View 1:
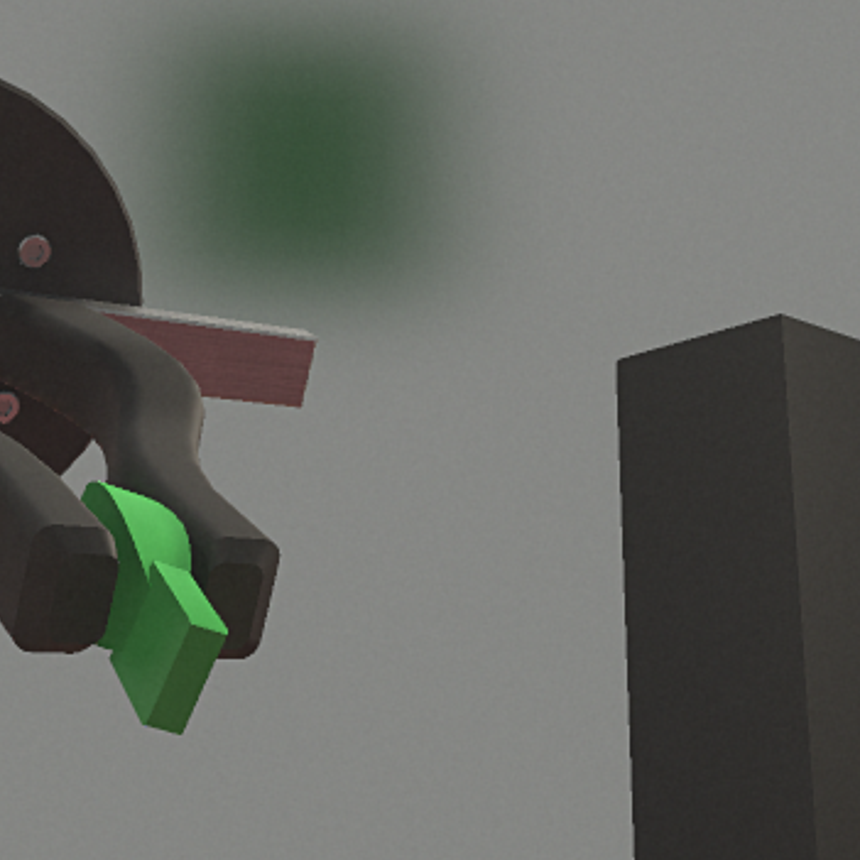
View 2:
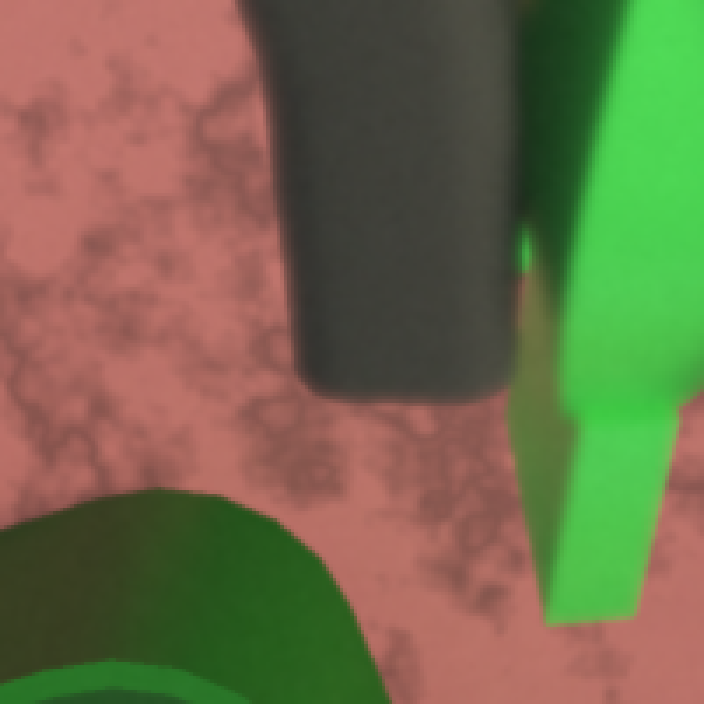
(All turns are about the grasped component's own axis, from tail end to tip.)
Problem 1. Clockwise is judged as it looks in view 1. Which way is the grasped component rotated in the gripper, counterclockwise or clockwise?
Clockwise
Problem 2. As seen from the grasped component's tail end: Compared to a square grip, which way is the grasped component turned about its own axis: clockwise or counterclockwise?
Counterclockwise
